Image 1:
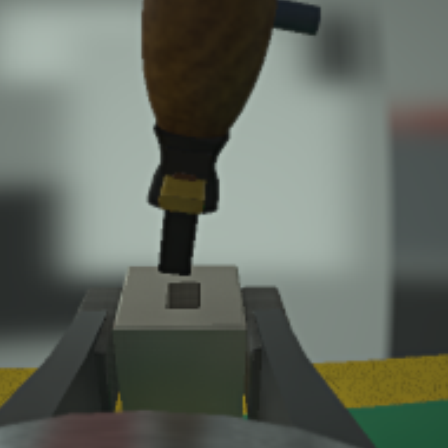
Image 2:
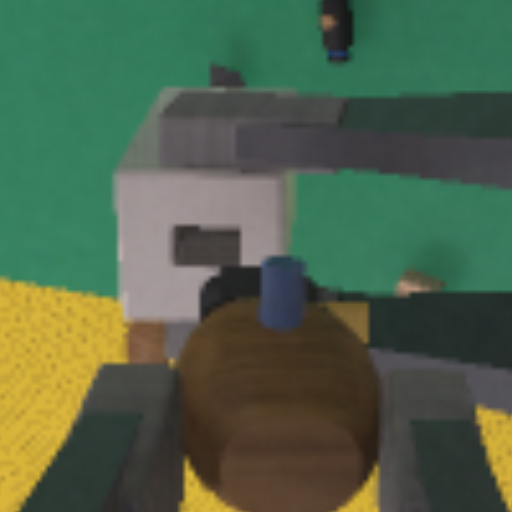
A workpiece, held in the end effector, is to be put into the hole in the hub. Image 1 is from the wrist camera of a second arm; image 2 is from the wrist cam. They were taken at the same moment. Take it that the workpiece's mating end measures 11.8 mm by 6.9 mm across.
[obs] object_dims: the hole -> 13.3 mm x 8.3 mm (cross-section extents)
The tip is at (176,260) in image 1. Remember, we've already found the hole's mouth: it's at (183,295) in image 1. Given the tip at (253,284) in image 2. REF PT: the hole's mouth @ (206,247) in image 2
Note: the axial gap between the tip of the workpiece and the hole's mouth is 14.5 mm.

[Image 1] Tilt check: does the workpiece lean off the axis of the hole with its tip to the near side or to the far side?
Far side
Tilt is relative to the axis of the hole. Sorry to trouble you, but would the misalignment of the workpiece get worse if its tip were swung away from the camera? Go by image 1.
Yes
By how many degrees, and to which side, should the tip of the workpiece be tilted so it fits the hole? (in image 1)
7° to the right
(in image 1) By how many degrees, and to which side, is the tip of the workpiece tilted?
7° to the left
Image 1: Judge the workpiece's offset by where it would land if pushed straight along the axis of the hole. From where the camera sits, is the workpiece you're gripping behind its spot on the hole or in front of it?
In front
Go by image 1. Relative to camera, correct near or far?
Far
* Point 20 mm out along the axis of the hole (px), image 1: (181,219)
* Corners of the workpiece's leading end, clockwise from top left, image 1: (163,245), (192,248), (189,276), (158,272)
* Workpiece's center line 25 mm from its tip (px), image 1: (189,154)
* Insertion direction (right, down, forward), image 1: [-0.01, 0.88, 0.48]
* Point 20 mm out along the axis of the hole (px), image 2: (194,290)
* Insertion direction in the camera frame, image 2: [-0.02, -0.47, 0.88]
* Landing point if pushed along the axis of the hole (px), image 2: (258,253)
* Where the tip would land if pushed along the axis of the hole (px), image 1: (177,316)
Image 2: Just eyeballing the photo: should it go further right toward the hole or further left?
It should go further left.
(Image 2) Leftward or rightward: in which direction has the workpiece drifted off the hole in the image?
Rightward
